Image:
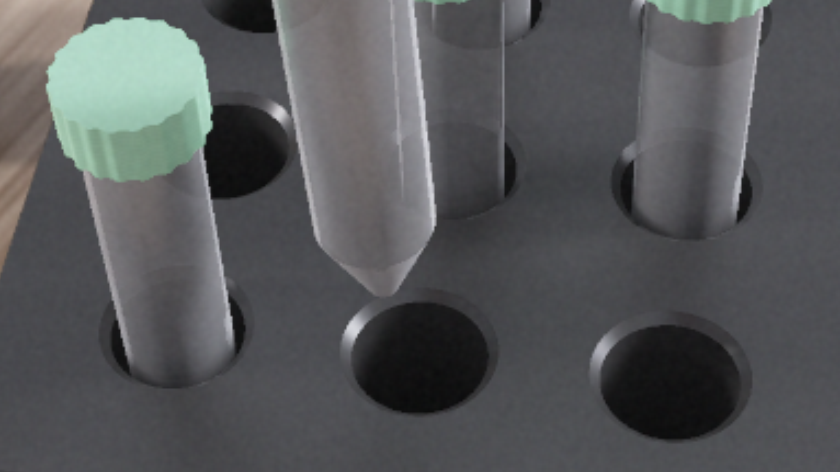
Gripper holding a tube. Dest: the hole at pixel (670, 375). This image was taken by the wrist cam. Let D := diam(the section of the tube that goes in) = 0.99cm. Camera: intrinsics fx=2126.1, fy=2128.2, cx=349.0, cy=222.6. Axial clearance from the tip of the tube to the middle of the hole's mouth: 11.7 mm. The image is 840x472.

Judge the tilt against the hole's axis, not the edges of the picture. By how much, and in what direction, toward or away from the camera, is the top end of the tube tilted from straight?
2° toward the camera
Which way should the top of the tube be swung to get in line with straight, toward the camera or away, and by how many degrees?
Away from the camera, 2°
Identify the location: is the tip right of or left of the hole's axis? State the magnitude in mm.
left, 24.3 mm
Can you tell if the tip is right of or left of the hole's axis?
left
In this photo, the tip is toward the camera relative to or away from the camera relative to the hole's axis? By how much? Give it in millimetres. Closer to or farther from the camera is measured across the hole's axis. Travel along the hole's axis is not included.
away, 0.3 mm
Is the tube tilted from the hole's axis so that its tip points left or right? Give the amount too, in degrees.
right, 2°
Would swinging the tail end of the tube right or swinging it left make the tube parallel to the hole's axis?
right
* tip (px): [383, 285]
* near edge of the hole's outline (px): [672, 434]
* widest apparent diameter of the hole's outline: 142 px
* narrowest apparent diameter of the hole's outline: 114 px
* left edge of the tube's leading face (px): [369, 285]
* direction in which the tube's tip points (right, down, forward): [0.10, 0.61, 0.78]
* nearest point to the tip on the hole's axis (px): [678, 292]
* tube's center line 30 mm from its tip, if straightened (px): [364, 30]
